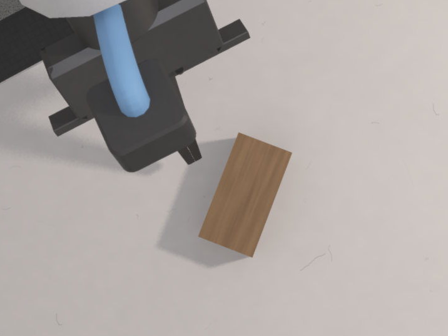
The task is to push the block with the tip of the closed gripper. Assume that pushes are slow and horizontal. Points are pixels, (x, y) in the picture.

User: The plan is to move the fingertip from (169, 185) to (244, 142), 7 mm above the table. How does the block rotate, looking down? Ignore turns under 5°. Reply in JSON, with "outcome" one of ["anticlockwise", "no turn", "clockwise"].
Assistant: {"outcome": "clockwise"}
